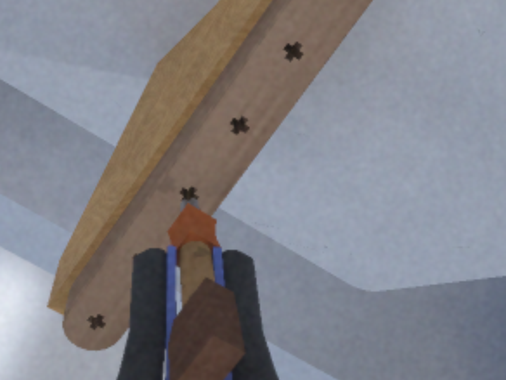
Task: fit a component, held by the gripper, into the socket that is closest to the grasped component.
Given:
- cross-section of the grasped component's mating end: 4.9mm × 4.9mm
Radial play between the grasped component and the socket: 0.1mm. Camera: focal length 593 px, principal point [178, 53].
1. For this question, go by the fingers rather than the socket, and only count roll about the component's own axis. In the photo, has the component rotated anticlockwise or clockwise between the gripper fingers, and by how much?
It has rotated 31° clockwise between the fingers.
